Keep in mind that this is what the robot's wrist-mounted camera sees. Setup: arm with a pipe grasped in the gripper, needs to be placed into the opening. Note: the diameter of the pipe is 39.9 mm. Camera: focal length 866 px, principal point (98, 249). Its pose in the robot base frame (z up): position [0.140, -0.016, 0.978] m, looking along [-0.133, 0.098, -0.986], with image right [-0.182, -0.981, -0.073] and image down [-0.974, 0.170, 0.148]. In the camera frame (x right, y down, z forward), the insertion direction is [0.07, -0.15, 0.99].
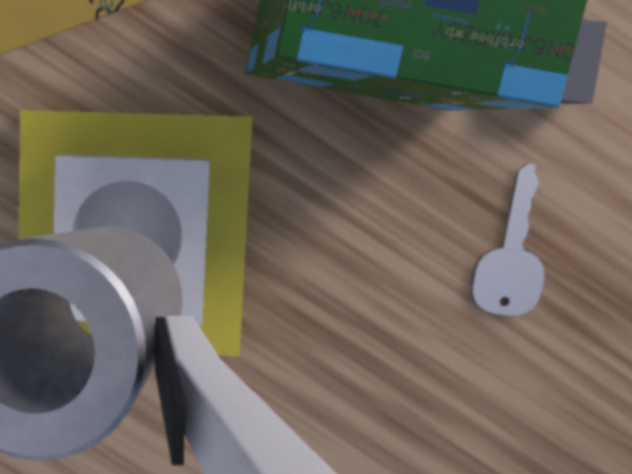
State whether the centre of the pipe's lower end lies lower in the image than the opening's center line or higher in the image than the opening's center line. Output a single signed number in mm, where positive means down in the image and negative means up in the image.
+6.2

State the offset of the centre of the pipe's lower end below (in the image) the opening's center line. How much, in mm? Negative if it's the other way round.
+6.2

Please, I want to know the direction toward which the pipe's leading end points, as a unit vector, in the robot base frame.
[-0.11, -0.08, -0.99]

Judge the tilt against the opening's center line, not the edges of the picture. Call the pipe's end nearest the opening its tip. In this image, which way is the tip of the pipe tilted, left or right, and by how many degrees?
Right, 5.7 degrees

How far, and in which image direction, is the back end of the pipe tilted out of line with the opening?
5.7° to the left

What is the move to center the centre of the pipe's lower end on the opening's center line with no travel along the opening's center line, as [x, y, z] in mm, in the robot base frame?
[5.9, -2.3, 0.0]

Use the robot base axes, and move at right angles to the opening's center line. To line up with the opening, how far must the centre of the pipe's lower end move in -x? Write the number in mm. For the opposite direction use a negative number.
-5.9

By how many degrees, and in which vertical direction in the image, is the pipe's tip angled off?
5.5° down

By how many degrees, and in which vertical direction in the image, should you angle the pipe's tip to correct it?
5.5° up

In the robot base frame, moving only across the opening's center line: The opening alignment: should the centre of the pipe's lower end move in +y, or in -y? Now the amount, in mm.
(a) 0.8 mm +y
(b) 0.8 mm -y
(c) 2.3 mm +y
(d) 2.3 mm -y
d

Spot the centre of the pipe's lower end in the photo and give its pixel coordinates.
(109, 299)

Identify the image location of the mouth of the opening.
(126, 236)

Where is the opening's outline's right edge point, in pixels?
(182, 236)

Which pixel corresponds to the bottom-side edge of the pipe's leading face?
(108, 371)

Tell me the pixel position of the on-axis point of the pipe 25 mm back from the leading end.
(93, 310)

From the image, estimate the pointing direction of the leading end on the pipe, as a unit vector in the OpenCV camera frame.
[0.17, -0.05, 0.98]

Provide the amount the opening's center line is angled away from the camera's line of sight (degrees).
8.0

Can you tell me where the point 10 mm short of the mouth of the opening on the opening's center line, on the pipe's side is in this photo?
(125, 239)

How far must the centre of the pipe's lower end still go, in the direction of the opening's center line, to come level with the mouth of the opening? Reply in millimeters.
Hard to tell from nearly end-on: probably 67 to 100 mm. A look from the side would help.

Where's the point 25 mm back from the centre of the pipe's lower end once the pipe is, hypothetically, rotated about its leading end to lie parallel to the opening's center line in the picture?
(103, 320)

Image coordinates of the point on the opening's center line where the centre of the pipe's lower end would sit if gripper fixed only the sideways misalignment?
(114, 277)

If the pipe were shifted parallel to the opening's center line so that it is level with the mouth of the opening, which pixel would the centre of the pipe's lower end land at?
(123, 252)
